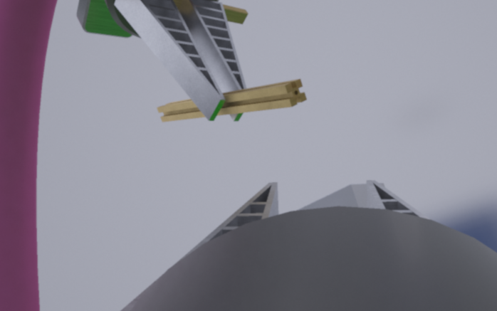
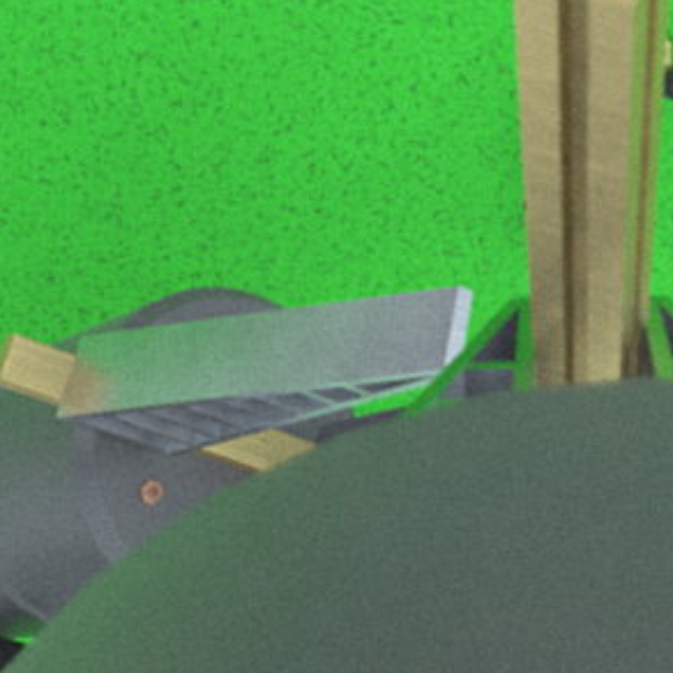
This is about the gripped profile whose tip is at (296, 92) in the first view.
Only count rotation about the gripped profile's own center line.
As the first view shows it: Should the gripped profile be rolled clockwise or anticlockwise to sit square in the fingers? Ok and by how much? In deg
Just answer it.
21.8° clockwise
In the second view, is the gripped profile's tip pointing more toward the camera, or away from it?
away
